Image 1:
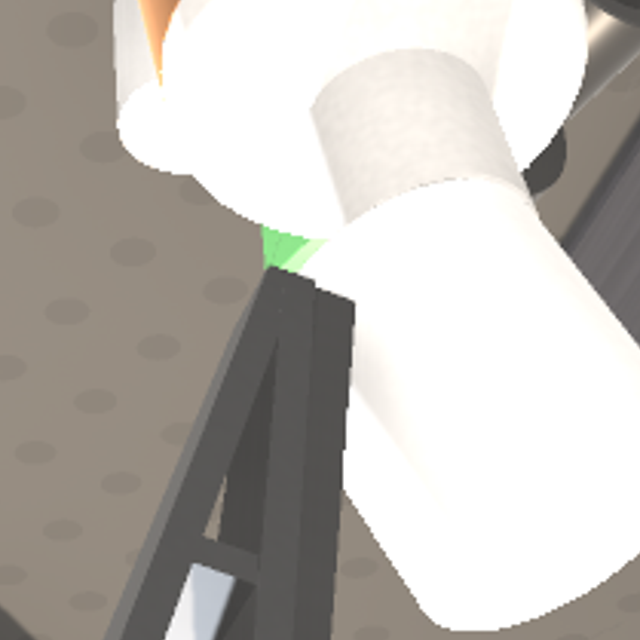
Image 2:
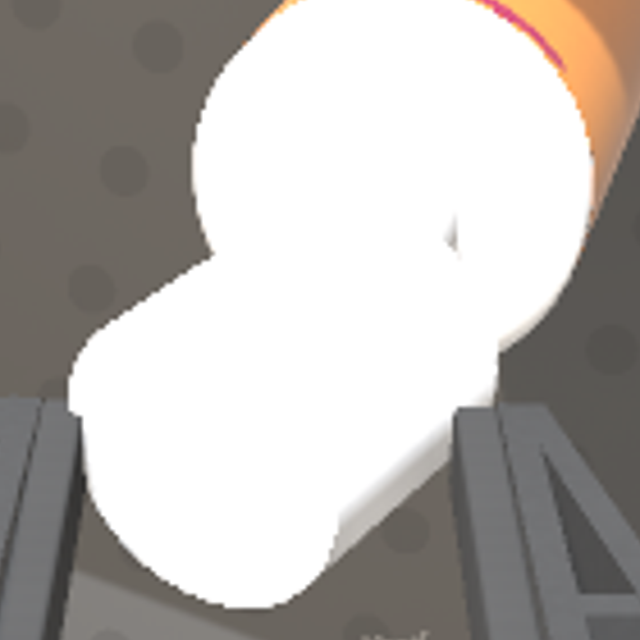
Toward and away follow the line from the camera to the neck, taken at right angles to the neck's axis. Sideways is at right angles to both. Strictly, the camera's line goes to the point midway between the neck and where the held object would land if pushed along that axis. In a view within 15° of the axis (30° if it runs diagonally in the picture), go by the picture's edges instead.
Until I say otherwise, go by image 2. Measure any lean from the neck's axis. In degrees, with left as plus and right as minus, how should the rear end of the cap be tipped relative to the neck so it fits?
-14°
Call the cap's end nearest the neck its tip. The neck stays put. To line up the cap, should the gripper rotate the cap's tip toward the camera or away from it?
Rotate the tip 9° away from the camera.
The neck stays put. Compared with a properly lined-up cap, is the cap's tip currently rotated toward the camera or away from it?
The tip is rotated 9° toward the camera.
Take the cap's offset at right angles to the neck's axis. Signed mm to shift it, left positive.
4 mm
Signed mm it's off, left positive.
-4 mm
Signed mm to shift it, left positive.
4 mm
